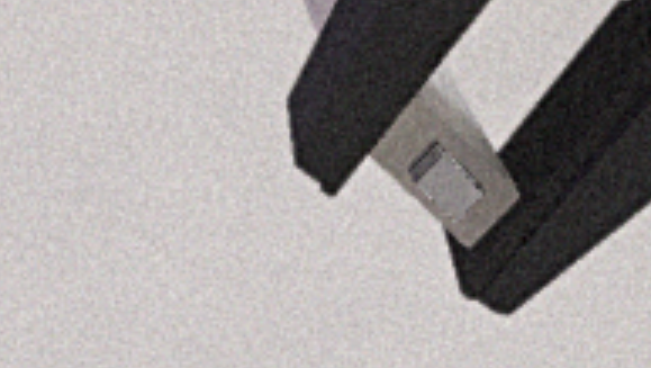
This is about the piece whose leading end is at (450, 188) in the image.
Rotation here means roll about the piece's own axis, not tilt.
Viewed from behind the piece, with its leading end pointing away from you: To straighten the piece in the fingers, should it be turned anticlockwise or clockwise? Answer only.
Clockwise
